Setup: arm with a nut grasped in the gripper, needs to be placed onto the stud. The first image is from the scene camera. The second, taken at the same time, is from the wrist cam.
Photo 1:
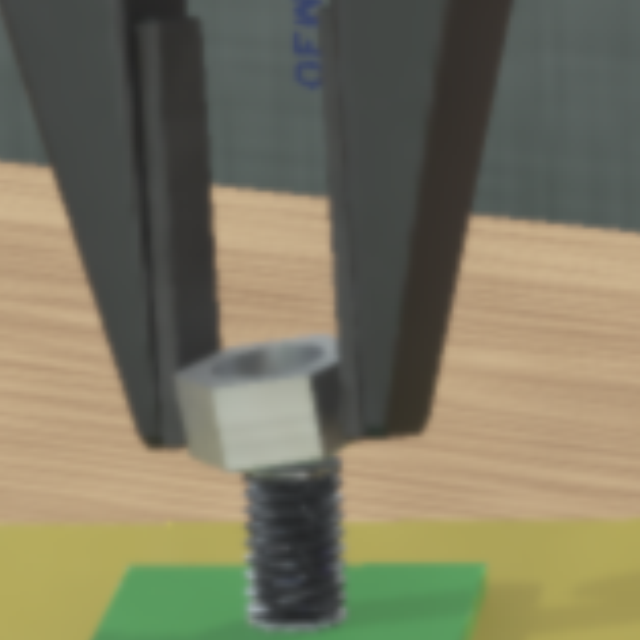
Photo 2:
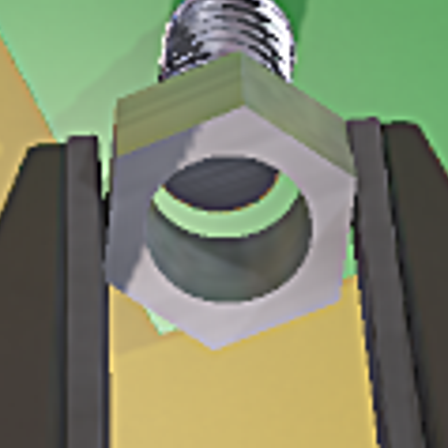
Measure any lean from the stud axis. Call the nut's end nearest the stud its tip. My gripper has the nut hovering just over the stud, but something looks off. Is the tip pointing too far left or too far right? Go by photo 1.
Too far right.
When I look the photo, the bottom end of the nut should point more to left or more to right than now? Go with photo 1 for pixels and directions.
left
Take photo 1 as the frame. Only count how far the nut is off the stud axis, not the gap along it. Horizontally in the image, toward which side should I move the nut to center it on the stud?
The right.
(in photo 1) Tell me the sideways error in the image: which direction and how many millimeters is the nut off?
Left, 0.6 mm
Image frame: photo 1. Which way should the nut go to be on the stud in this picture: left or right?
right
